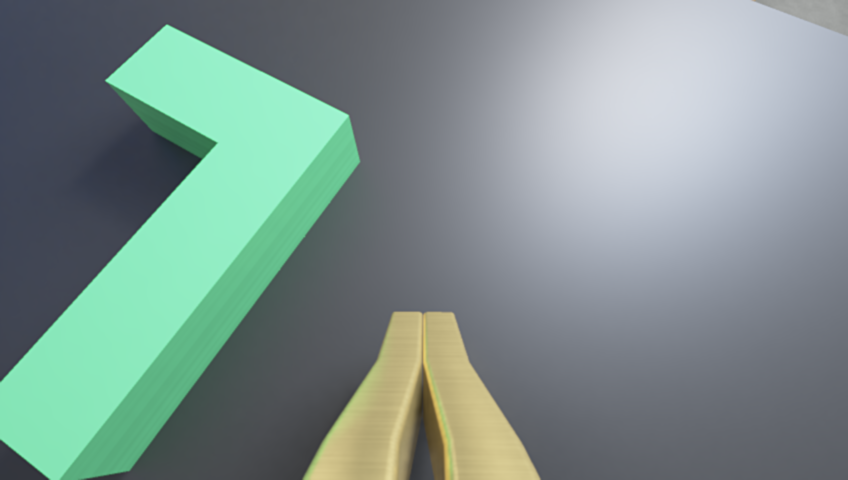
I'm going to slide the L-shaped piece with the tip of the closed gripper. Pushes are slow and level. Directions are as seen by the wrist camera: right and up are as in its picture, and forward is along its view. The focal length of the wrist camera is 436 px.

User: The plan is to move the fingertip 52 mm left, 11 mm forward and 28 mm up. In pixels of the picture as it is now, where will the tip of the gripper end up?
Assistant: (226, 226)

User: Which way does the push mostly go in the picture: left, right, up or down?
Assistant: left

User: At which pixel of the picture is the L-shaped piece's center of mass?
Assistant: (208, 211)

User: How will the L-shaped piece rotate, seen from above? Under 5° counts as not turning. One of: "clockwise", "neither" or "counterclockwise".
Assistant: neither

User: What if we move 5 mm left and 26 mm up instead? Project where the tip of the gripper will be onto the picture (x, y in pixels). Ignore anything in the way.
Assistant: (403, 235)

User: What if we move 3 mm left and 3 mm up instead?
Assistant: (408, 329)

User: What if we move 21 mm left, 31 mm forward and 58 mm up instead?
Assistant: (356, 132)

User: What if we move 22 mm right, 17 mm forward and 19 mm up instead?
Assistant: (502, 260)
